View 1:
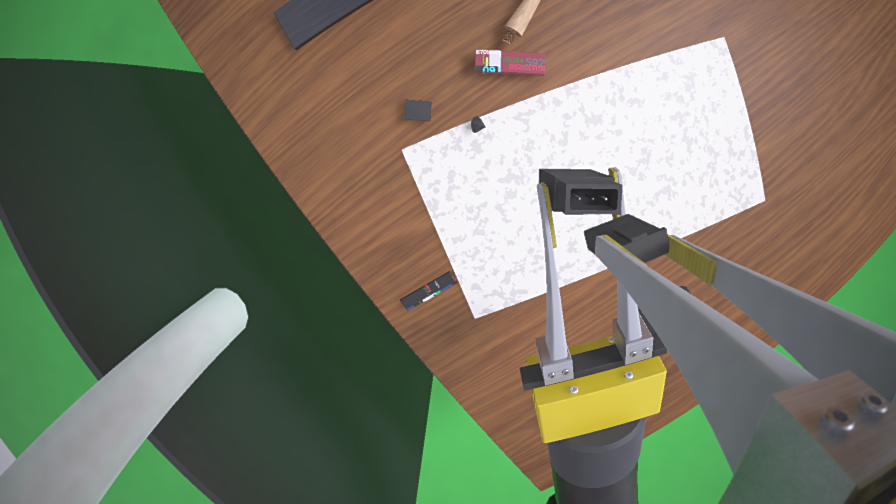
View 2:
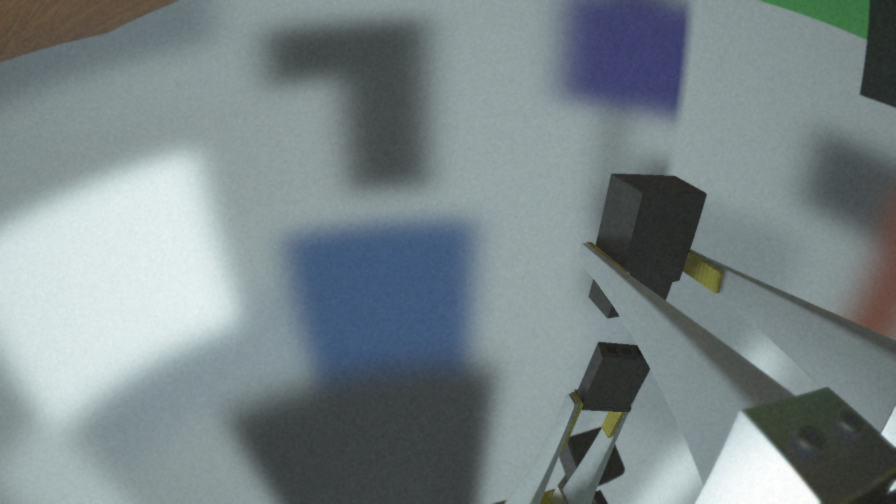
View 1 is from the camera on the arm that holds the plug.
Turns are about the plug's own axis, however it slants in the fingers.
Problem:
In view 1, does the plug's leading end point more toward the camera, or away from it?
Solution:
Away
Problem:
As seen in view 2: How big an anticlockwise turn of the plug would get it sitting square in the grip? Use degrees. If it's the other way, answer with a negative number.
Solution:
19
